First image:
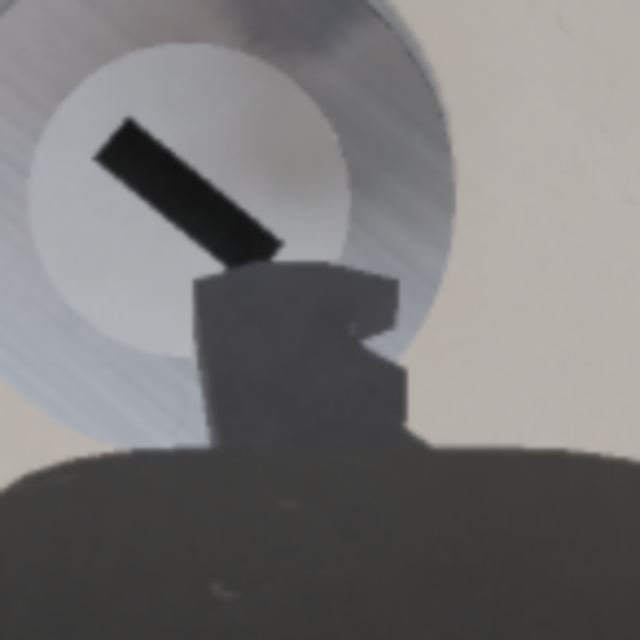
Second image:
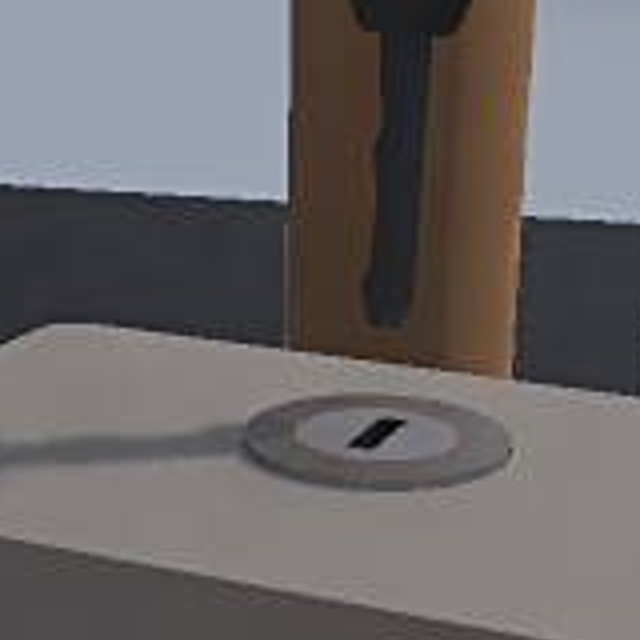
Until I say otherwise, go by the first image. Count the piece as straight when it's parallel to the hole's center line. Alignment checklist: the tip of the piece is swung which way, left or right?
left
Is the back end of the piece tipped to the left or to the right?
right
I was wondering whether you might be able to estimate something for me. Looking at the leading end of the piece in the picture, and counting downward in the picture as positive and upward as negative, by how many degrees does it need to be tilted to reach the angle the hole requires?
+3°
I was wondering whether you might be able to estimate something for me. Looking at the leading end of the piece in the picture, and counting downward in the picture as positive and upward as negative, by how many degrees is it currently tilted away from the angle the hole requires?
-3°
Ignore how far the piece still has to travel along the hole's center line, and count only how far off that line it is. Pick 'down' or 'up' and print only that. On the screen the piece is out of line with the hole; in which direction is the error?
down
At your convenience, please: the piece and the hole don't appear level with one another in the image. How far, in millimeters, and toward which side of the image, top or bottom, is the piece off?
Toward the bottom, 1.9 mm
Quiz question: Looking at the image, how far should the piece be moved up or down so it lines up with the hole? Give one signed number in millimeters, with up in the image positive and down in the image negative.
+1.9 mm
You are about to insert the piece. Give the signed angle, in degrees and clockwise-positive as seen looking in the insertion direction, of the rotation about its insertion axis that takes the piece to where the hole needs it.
+39°
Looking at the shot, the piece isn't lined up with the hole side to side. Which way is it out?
Right
